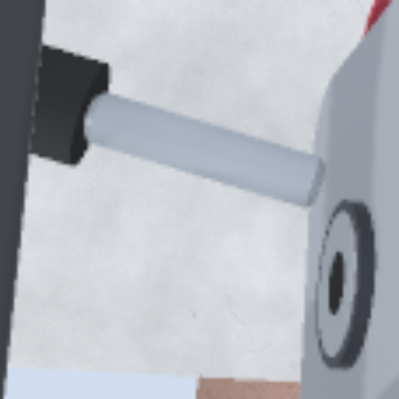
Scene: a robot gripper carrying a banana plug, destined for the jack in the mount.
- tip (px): (320, 185)
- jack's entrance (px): (336, 283)
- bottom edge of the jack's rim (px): (333, 315)
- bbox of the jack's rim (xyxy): [328, 251, 345, 315]
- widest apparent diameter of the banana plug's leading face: 37 px
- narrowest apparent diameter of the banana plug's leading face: 1 px
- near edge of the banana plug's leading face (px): (321, 183)
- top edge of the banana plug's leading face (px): (326, 167)
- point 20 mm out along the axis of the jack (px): (56, 261)
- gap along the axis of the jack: 0.0016 m
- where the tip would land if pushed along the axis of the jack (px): (341, 187)
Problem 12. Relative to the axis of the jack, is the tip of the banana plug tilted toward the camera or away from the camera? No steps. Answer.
toward
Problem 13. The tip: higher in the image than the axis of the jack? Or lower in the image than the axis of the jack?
higher
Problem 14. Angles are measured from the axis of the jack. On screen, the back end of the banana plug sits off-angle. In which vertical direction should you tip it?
Down
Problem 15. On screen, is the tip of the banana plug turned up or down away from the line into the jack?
down
